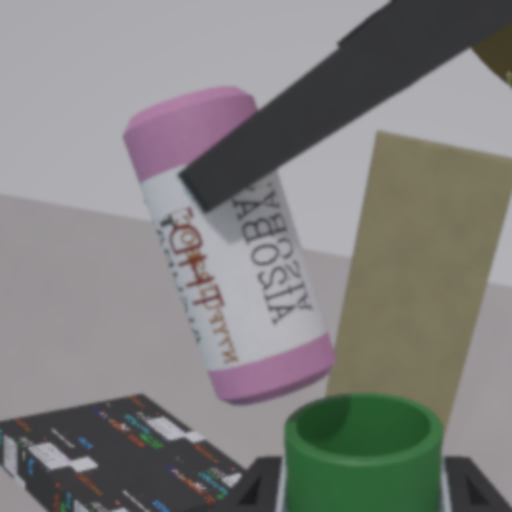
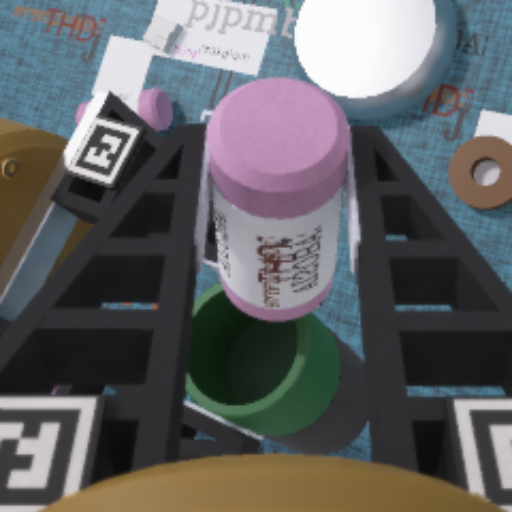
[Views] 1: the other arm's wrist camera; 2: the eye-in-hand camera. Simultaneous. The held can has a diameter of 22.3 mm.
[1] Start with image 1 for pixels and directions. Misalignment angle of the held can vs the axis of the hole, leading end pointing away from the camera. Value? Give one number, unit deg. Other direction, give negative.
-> -13

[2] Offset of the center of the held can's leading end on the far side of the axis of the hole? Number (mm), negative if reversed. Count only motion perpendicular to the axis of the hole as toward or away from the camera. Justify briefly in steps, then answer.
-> Image 1: leading end at (280, 387), hole at (363, 424)
Image 2: leading end at (277, 273), hole at (240, 343)
Let g be the gap along the axis, d the offset away from image 1's camera, and s the offset to the right in image 1
s ≈ -14.6 mm
In image 1 it looks 6.5 mm out along the axis: 0.9 g + 0.44 d + 0.02 s = 6.5
In image 2 it looks 1.4 mm out along the axis: 0.41 g - 0.89 d - 0.2 s = 1.4
Solving: g = 5.5 mm, d = 4.2 mm
So: +4.2
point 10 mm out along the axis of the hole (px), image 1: (363, 372)
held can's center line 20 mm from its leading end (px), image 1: (242, 277)
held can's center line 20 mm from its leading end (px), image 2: (277, 220)
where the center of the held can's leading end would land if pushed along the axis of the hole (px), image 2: (285, 281)
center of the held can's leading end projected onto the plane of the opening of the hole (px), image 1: (281, 415)

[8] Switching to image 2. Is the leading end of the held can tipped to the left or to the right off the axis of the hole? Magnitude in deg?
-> 18° left

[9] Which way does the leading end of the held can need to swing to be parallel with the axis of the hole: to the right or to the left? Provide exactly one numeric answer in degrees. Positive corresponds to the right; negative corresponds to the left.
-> +18

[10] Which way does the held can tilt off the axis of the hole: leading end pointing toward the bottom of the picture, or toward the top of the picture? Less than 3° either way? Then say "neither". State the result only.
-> down

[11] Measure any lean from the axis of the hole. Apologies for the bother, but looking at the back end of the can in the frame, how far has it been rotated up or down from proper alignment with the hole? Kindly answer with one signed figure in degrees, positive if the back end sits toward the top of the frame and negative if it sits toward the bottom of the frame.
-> +10°
